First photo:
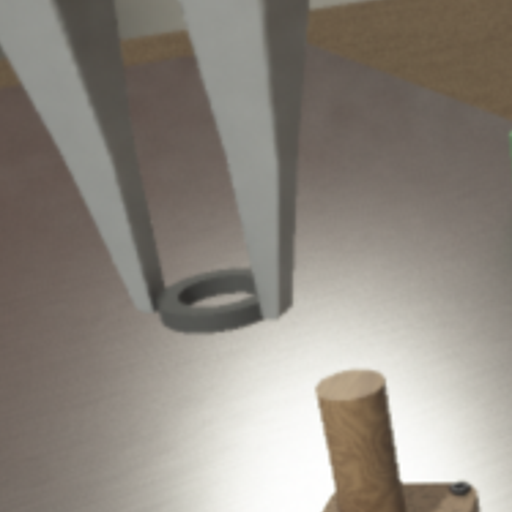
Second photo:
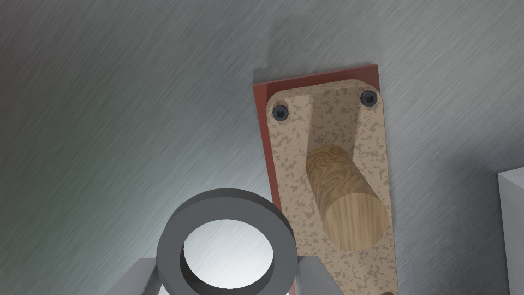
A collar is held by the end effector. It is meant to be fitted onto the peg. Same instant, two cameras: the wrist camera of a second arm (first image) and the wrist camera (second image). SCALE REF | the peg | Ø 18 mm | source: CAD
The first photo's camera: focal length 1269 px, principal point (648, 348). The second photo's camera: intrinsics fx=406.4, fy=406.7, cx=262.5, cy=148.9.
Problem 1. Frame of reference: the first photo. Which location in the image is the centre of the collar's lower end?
(224, 309)
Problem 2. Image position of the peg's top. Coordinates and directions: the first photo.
(350, 384)
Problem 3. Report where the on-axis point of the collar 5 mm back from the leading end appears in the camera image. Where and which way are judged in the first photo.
(220, 291)
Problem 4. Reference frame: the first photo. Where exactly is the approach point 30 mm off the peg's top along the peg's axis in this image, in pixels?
(331, 277)
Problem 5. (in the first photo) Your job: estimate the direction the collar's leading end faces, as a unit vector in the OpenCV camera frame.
[0.05, 0.90, 0.43]
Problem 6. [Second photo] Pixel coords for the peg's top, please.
(356, 222)
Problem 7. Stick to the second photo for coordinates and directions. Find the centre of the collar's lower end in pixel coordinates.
(228, 250)
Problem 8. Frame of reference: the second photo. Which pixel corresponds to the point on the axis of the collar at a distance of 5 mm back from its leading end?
(227, 261)
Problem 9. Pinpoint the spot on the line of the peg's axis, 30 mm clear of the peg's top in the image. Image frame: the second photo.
(388, 288)
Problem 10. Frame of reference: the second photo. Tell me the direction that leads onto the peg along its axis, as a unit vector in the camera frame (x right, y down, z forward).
[-0.01, -0.29, 0.96]
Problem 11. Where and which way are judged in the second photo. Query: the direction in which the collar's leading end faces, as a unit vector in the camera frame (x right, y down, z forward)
[-0.01, -0.29, 0.96]
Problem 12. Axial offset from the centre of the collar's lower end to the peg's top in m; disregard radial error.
0.0184 m
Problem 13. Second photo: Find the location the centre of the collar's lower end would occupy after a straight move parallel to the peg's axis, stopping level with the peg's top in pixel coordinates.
(233, 215)
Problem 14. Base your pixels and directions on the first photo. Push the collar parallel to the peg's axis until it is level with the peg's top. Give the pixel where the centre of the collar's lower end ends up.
(237, 371)
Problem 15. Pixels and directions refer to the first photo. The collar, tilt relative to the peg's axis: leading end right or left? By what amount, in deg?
0°
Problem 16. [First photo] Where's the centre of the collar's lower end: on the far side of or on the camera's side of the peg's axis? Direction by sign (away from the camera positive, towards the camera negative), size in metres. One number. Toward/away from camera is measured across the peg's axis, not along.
0.0207
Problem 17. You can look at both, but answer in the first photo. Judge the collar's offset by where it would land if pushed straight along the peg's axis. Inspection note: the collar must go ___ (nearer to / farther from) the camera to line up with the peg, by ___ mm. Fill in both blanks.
Nearer to, 20.7 mm
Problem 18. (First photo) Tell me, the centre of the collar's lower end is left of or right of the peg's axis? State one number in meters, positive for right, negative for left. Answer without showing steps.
-0.0273
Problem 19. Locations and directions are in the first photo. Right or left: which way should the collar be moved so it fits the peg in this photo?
right
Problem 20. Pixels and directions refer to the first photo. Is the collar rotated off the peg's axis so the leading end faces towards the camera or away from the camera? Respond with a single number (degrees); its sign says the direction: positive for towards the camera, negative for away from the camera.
0
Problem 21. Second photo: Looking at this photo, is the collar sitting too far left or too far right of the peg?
It's sitting too far left.
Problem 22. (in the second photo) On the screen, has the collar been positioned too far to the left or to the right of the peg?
It has been positioned too far to the left.
